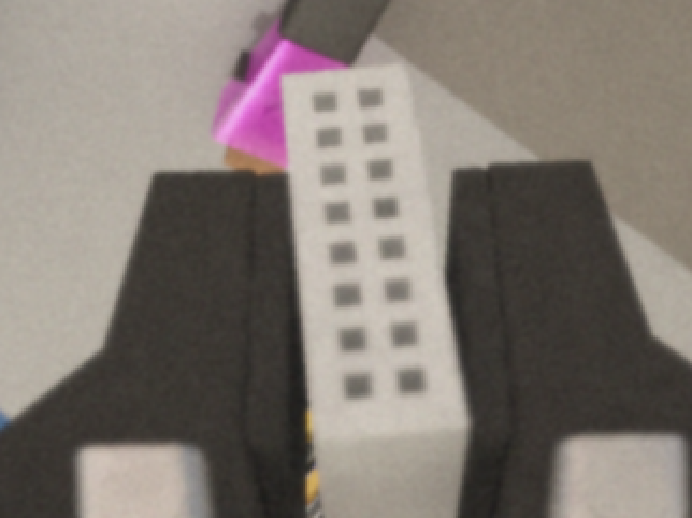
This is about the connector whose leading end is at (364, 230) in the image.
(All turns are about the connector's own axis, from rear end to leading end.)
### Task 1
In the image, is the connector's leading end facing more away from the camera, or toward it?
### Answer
toward

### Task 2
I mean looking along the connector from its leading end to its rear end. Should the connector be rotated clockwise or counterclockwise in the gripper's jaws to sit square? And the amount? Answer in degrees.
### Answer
5 degrees clockwise

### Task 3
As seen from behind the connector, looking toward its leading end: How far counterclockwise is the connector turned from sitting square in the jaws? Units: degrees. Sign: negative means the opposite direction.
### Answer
-5

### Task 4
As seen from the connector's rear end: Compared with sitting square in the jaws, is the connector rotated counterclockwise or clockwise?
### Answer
clockwise
